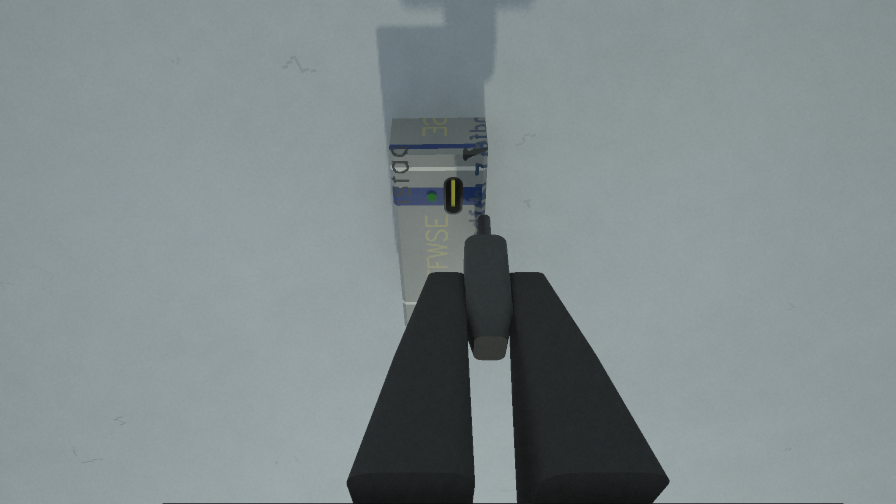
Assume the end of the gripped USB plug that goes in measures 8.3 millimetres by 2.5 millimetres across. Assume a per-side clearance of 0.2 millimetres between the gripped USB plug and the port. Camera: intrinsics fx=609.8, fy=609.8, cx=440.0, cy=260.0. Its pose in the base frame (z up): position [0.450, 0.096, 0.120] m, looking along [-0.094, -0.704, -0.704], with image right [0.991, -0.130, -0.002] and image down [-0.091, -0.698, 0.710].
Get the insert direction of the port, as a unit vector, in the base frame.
[0.00, 0.00, -1.00]

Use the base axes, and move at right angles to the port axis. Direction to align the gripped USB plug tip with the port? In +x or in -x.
-x

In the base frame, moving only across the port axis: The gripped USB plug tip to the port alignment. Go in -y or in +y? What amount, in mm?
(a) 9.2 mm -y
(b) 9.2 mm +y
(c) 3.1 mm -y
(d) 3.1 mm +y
b

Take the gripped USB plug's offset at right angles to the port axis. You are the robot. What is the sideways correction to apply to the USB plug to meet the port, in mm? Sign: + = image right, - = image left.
-5.8 mm

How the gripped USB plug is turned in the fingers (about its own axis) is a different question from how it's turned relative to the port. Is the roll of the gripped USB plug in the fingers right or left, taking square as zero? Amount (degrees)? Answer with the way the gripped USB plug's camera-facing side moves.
0°

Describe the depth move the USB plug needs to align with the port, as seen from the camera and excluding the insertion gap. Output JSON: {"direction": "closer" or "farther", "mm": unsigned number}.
{"direction": "closer", "mm": 8.8}

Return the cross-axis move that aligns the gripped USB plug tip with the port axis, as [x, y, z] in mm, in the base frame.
[-5.3, 9.2, 0.0]

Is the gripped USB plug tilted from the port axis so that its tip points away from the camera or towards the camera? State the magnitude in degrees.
towards, 1°

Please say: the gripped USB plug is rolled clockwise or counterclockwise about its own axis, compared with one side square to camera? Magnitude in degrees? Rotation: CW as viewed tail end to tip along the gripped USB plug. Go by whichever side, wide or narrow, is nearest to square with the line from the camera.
clockwise, 5°
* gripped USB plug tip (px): (483, 228)
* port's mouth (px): (453, 196)
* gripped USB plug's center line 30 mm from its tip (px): (489, 345)
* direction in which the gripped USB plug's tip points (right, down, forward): [0.01, -0.72, 0.69]
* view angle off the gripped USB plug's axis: 43°
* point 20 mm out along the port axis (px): (454, 268)

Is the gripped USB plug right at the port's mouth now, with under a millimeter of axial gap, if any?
yes
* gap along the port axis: 0.2 mm
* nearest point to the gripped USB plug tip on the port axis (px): (453, 196)
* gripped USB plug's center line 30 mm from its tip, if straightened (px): (491, 343)
